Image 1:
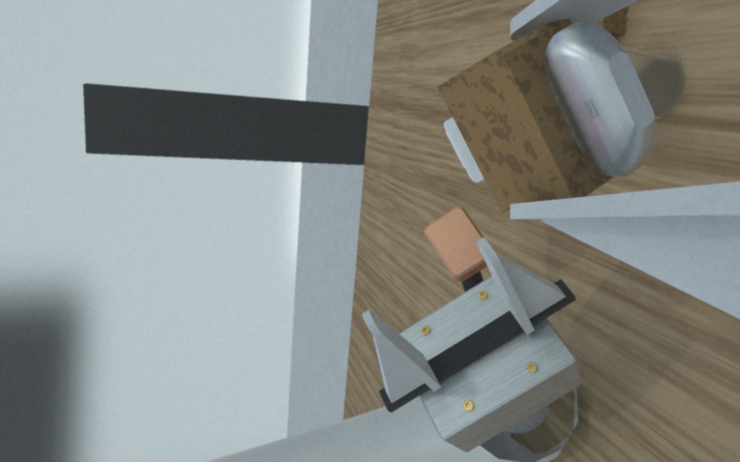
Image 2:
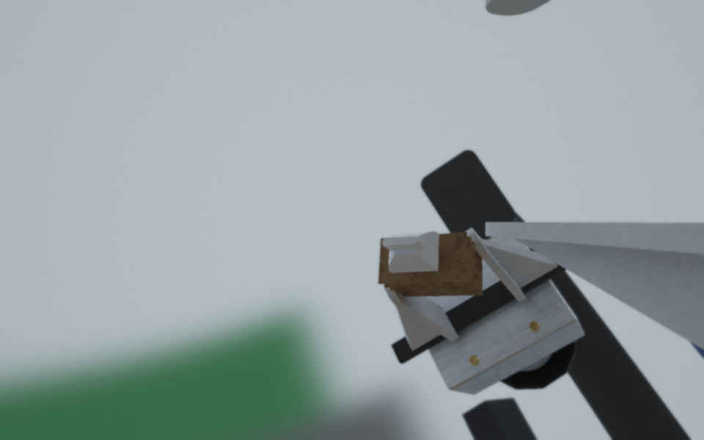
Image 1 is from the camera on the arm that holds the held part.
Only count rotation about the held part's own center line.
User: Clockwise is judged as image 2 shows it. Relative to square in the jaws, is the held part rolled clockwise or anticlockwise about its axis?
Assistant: Clockwise
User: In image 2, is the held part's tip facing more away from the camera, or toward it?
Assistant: Toward
